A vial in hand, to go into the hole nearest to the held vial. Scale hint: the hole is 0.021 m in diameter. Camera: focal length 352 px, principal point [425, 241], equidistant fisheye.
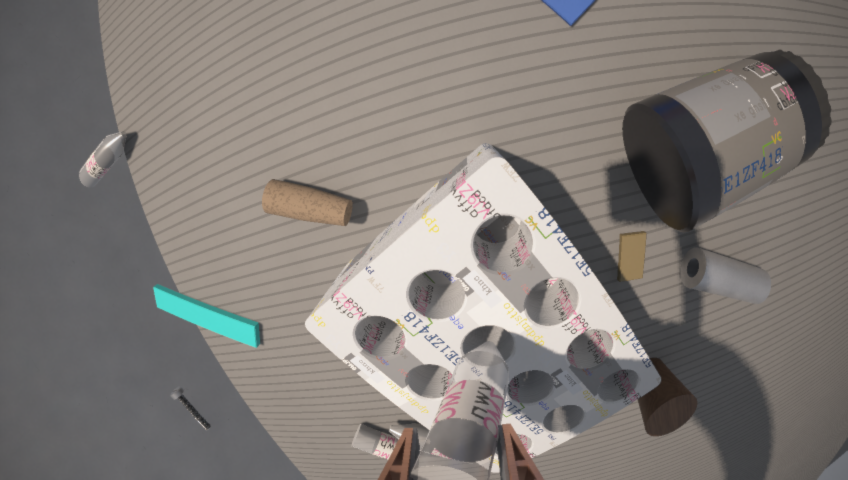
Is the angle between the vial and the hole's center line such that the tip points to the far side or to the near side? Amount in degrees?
far side, 5°
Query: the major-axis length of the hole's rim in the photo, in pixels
52 px
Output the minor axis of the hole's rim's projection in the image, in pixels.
41 px
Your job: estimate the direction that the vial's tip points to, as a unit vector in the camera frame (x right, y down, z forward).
[0.30, -0.29, 0.91]
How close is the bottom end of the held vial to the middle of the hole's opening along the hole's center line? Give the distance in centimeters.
0.18 cm
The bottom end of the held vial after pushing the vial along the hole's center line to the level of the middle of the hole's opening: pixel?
[489, 343]
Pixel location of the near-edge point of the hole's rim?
[486, 326]
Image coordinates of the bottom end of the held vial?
[489, 346]
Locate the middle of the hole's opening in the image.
[488, 348]
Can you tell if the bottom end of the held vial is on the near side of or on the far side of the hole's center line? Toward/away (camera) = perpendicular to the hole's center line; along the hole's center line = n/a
near side
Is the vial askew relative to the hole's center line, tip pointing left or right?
right
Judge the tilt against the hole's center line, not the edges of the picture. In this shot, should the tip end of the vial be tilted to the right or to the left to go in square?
It should be tilted to the left.
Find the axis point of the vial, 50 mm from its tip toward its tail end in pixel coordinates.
[462, 441]
